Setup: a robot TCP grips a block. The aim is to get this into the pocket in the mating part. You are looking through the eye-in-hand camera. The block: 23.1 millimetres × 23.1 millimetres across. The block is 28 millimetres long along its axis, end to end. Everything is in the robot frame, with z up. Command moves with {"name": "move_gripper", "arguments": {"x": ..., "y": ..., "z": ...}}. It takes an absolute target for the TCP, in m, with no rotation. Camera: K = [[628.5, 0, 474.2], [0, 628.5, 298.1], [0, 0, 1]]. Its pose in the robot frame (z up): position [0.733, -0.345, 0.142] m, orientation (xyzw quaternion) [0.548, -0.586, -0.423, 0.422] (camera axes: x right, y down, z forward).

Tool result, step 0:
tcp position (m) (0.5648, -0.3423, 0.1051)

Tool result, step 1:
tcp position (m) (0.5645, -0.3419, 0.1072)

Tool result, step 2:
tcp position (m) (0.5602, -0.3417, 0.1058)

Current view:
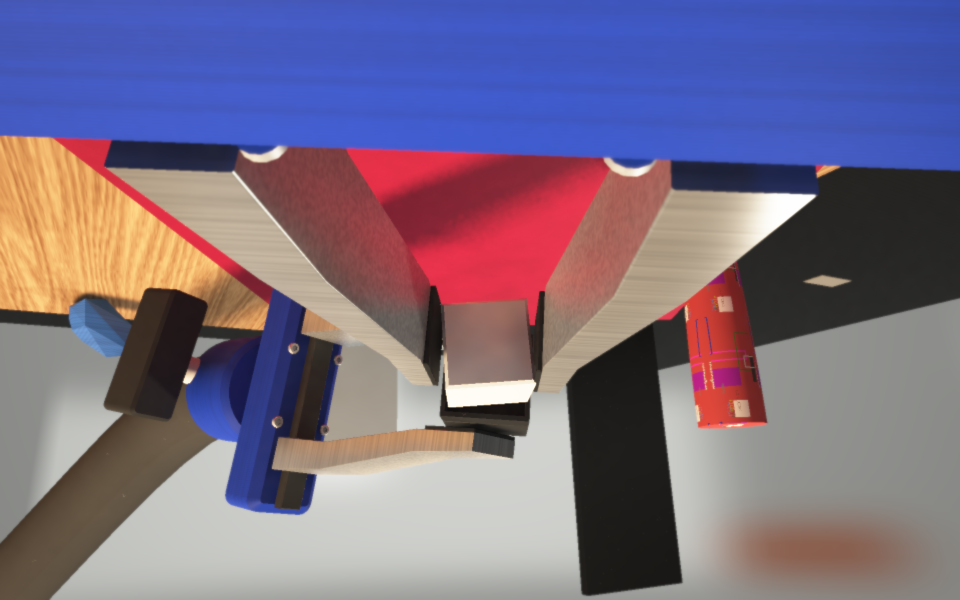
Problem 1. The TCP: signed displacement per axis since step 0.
(-0.0046, 0.0006, 0.0007)
